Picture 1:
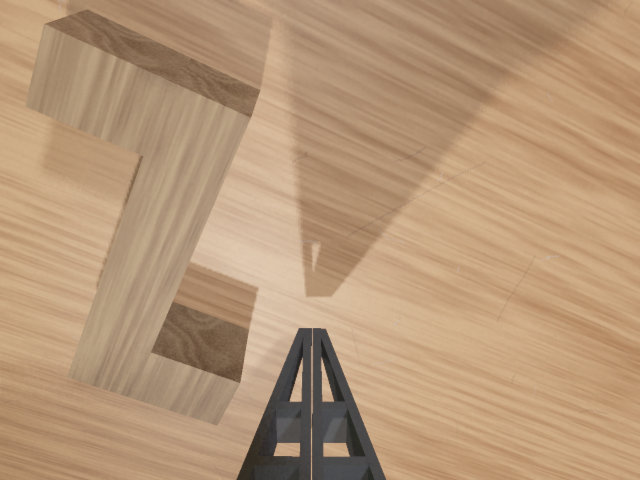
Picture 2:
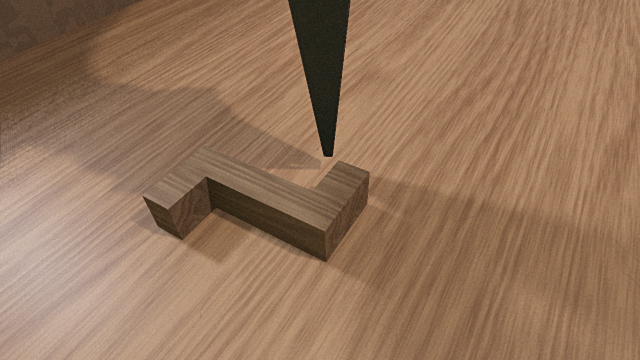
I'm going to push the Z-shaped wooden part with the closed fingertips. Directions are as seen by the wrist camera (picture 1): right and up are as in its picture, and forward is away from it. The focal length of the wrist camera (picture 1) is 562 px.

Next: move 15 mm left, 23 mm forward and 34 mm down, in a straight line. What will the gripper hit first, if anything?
Nothing

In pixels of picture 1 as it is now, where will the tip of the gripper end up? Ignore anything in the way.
[263, 437]

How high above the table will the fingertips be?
6 mm
